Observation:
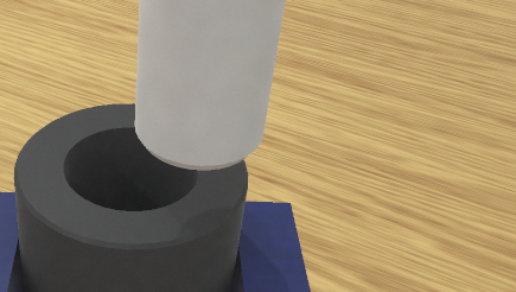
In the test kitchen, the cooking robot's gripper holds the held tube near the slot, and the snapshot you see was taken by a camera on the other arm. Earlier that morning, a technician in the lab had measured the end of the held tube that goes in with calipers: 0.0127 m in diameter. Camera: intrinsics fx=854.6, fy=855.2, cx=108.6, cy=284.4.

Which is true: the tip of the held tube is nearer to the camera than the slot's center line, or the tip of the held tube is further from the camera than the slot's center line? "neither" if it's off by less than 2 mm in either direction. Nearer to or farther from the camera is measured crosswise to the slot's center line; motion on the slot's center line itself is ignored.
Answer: nearer
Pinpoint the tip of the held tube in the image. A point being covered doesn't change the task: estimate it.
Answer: [198, 135]
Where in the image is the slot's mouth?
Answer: [131, 167]
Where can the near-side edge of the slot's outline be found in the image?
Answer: [126, 211]
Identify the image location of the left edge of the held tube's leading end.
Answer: [141, 131]
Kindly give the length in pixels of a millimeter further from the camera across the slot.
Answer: 5.7
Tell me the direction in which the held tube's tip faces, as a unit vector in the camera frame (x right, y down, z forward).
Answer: [-0.01, 0.71, 0.71]
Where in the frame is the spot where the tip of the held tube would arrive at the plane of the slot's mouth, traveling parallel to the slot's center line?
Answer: [192, 188]
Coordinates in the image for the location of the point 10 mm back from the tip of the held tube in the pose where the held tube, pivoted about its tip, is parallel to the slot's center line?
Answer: [207, 44]
